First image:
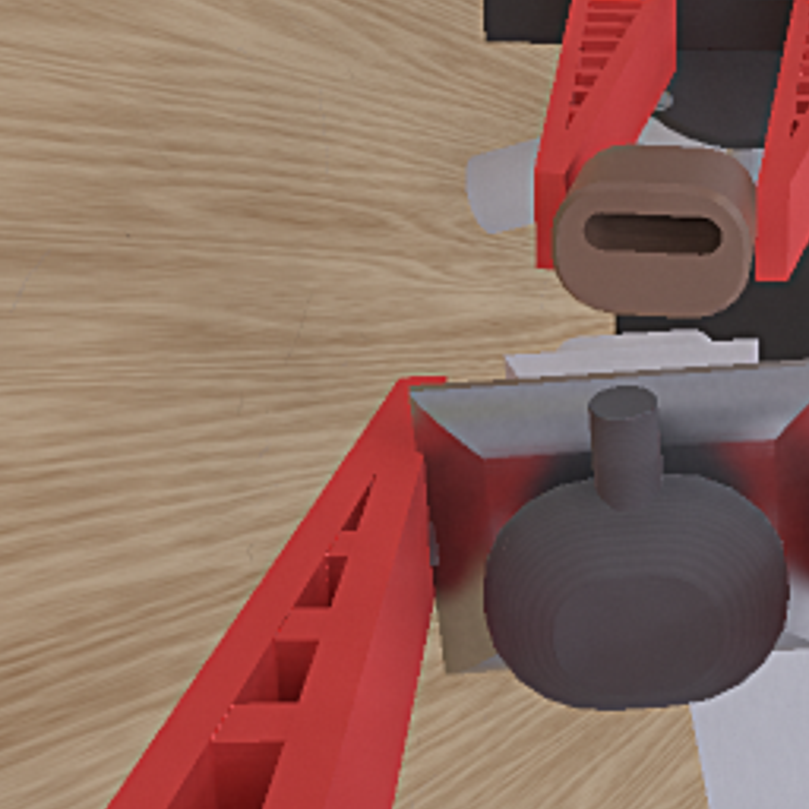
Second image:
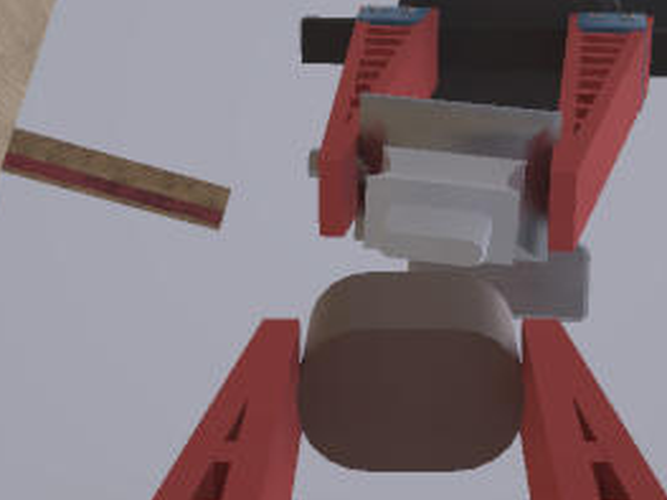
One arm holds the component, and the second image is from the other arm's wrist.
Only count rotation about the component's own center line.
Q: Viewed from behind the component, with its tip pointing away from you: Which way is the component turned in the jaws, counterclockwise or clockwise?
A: Counterclockwise
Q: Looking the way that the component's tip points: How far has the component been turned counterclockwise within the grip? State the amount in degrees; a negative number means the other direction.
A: +3
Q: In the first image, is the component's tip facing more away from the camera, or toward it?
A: Away
